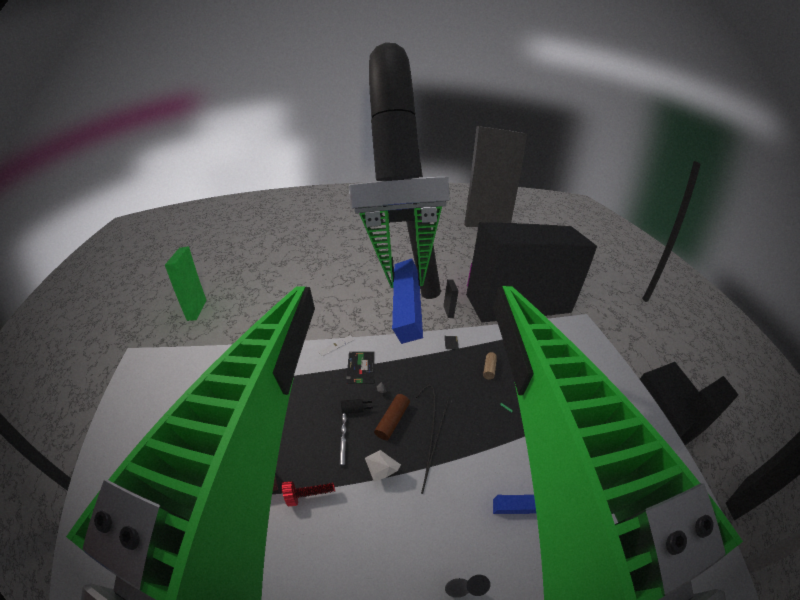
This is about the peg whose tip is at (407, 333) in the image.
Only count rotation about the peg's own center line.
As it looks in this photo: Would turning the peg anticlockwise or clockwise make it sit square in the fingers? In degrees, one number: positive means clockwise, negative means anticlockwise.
17.0
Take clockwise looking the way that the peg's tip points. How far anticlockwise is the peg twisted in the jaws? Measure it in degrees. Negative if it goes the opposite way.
-17.0
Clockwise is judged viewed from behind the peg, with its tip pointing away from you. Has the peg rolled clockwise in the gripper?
yes
